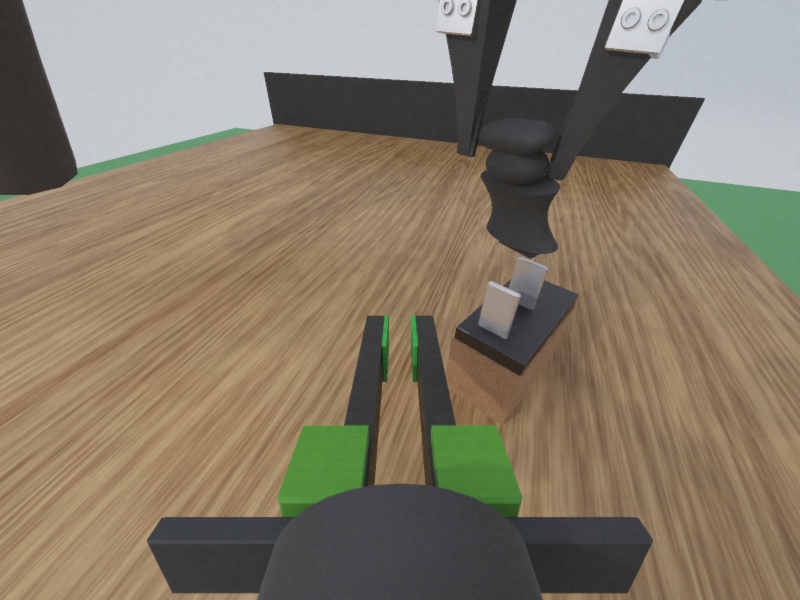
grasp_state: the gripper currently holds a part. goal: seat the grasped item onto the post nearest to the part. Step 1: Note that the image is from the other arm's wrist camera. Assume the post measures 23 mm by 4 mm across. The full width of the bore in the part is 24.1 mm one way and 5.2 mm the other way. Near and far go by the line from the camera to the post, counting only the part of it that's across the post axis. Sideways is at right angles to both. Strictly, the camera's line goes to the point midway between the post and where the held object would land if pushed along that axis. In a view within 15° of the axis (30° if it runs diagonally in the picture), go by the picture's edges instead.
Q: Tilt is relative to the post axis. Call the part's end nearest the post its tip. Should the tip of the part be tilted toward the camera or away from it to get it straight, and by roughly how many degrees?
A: Toward the camera, 8°
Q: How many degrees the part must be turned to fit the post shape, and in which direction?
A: 22° counterclockwise
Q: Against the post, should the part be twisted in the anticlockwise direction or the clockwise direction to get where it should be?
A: anticlockwise
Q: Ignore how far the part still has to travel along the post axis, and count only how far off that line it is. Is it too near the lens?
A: No
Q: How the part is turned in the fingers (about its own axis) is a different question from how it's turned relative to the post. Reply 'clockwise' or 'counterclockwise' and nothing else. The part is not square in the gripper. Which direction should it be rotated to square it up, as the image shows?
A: counterclockwise
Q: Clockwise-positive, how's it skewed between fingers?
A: +28°
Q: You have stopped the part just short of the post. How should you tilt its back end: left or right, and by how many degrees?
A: Right, 15°
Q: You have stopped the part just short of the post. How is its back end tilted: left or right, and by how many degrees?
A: Left, 15°
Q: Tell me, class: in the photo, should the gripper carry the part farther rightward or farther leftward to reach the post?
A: It should carry it farther leftward.
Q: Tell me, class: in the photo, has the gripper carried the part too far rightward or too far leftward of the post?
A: It has carried it too far rightward.
